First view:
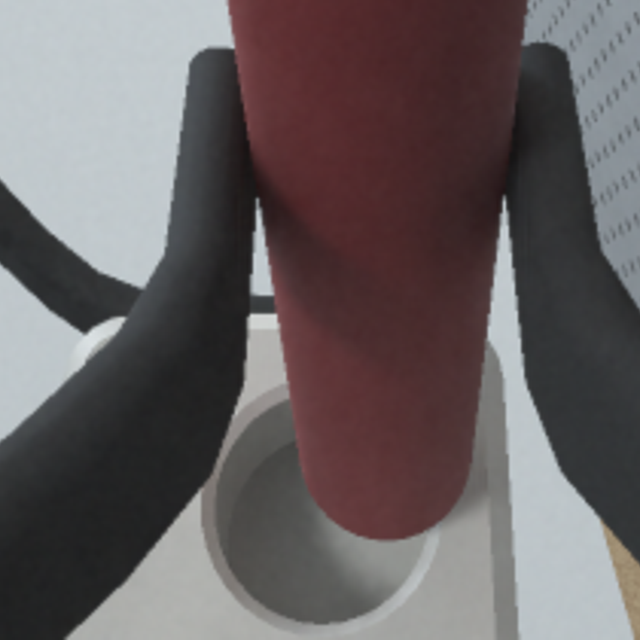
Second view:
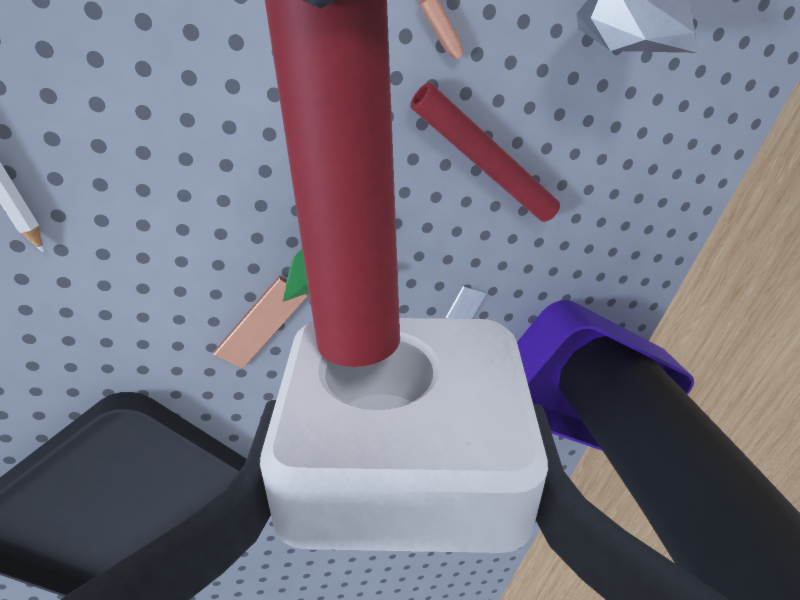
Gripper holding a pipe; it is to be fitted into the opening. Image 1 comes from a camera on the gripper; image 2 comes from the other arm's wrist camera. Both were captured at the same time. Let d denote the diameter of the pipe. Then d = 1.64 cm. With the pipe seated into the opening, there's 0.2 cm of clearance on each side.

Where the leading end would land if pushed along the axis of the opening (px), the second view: (358, 345)
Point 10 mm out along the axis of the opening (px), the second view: (378, 323)
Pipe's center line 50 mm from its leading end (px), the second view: (332, 64)

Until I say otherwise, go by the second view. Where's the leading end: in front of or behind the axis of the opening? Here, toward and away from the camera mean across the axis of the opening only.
Behind

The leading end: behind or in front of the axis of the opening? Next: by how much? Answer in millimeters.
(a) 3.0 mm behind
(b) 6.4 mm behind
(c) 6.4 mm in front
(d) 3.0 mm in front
b
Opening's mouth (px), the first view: (321, 501)
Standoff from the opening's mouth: 1.6 mm

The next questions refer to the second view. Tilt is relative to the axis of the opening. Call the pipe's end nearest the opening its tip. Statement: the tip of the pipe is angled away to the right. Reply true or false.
true

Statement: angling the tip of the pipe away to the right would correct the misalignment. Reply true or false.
false
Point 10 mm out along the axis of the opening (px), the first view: (317, 475)
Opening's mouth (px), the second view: (379, 366)
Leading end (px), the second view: (358, 339)
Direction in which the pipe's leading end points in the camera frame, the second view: [0.03, 0.82, 0.57]
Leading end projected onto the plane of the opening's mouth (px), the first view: (385, 452)
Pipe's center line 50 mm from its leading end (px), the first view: (381, 240)
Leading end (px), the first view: (385, 448)
